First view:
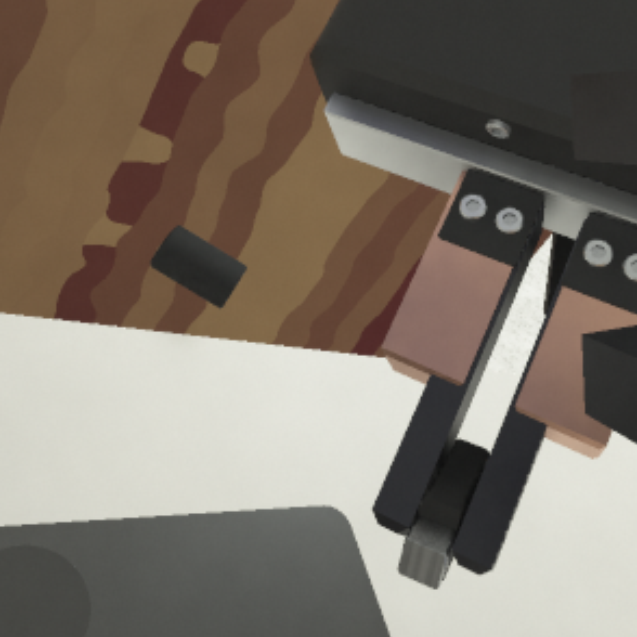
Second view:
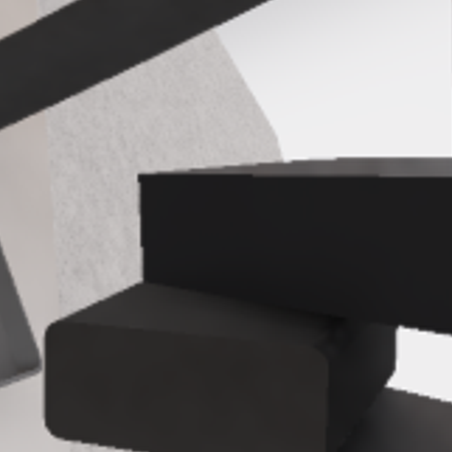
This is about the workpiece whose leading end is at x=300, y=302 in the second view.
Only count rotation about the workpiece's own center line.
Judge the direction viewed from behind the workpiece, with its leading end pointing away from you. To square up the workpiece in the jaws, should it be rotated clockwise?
No
